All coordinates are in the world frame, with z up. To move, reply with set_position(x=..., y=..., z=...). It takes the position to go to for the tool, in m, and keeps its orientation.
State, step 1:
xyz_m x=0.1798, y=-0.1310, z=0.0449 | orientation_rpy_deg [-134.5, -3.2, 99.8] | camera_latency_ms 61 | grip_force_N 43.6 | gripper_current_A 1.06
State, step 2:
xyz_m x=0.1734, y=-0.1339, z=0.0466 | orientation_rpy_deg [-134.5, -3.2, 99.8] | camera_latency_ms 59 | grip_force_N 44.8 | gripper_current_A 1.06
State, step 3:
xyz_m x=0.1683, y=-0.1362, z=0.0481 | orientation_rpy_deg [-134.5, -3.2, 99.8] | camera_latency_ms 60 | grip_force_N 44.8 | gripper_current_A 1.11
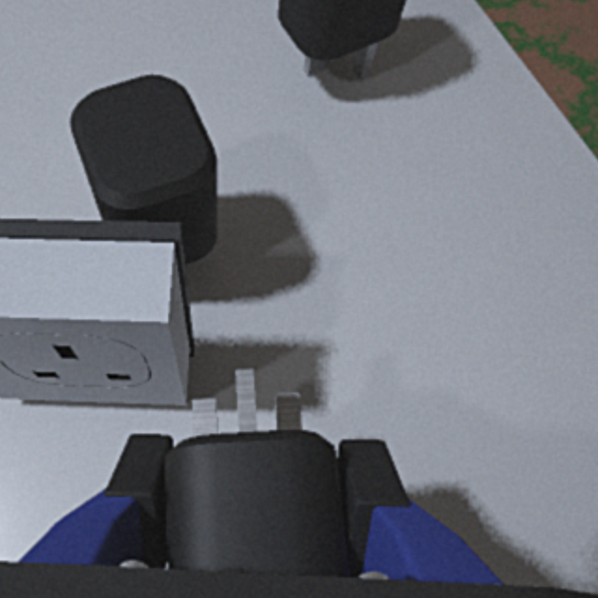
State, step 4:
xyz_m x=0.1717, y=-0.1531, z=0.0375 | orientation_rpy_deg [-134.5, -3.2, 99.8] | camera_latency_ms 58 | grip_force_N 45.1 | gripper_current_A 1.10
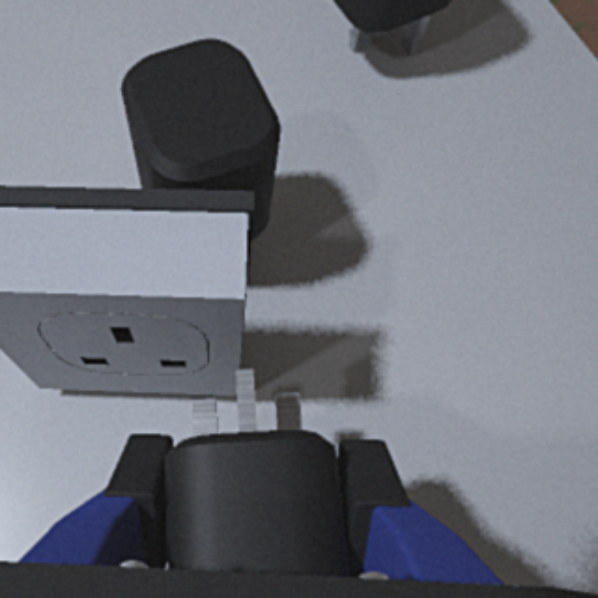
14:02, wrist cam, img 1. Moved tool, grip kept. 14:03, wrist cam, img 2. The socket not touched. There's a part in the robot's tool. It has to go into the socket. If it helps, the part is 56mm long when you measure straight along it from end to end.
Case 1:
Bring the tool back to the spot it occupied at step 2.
set_position(x=0.1734, y=-0.1339, z=0.0466)
